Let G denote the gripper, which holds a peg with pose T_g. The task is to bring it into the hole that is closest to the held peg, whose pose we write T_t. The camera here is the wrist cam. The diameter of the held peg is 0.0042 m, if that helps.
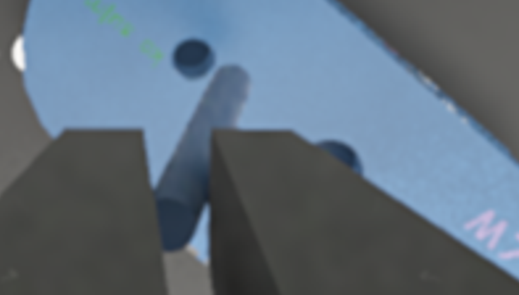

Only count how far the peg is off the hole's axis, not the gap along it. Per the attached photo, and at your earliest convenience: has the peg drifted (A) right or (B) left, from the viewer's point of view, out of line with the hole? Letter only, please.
A

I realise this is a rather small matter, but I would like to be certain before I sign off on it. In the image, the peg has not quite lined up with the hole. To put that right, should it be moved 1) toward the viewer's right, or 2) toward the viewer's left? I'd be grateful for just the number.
2

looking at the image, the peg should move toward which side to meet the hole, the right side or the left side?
the left side

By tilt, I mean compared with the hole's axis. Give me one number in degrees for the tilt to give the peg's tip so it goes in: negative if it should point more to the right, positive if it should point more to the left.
+11°

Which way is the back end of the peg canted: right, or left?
It's canted left.

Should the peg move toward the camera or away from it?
toward

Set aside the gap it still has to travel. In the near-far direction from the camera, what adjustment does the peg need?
Move it nearer the camera.

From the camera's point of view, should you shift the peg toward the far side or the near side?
The near side

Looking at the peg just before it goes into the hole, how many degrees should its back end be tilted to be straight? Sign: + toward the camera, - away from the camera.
-4°

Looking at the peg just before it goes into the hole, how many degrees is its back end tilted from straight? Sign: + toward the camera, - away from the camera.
+4°

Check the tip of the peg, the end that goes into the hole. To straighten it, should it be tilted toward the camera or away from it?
Toward the camera
